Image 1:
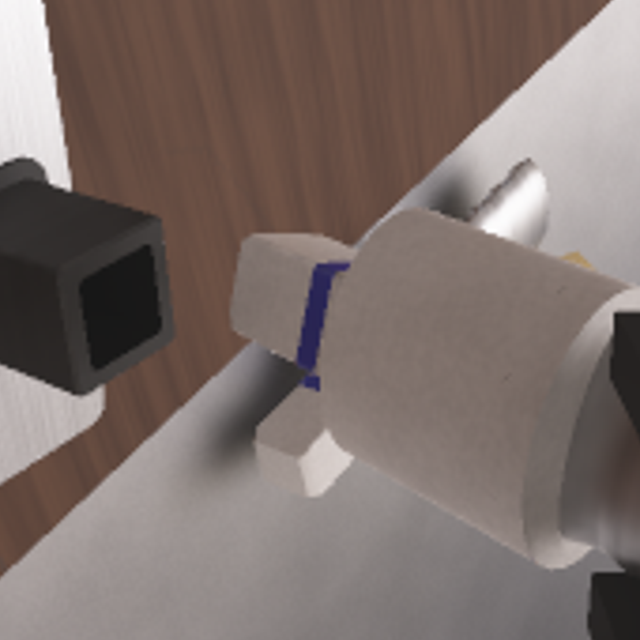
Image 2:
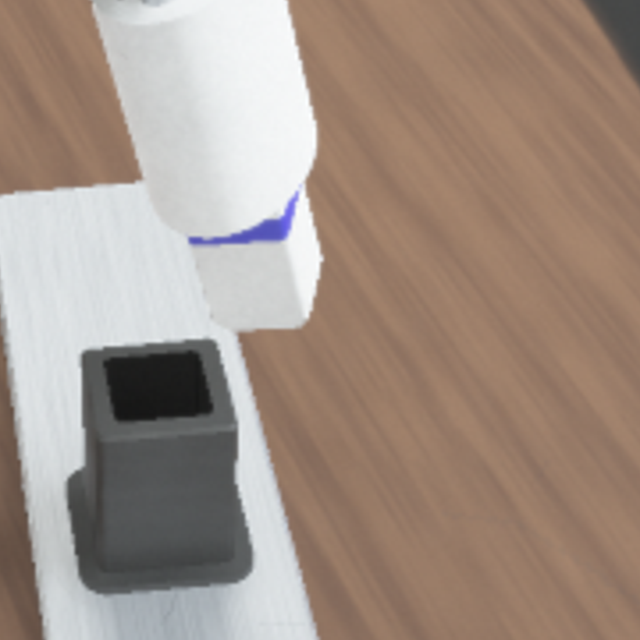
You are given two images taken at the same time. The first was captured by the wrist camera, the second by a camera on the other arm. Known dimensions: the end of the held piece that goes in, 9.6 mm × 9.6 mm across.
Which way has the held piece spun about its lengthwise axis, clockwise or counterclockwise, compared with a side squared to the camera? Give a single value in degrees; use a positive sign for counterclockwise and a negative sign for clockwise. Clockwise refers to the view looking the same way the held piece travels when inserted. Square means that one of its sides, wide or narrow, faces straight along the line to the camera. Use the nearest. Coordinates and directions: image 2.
-18.5
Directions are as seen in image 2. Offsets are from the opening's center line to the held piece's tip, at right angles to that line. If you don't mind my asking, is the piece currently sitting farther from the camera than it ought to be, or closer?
farther
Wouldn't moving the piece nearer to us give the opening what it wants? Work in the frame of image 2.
Yes
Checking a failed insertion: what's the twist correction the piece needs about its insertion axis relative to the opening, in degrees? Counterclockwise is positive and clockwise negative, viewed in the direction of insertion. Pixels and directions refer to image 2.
19.5°
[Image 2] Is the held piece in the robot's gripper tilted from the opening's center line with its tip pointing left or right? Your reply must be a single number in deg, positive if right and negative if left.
13.1
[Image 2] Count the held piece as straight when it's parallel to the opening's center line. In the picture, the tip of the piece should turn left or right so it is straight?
left
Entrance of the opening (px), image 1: [122, 307]
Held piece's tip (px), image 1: [267, 277]
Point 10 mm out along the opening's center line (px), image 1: [200, 334]
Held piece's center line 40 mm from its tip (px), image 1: [588, 428]
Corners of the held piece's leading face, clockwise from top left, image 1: [242, 237], [305, 238], [290, 314], [228, 317]
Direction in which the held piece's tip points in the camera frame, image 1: [-0.62, -0.36, 0.70]
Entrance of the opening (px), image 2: [157, 386]
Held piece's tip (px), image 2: [270, 302]
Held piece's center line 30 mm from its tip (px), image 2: [203, 51]
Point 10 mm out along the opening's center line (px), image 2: [157, 308]
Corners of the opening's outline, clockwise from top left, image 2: [102, 358], [199, 349], [215, 414], [114, 423]
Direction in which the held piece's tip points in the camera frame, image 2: [0.28, 0.77, 0.57]
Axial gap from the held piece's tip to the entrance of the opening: 9 mm
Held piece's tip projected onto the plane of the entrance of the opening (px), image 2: [267, 371]
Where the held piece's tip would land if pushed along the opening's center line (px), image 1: [198, 256]
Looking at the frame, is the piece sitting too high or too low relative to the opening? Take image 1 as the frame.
Too high
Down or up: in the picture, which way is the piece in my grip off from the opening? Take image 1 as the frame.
up
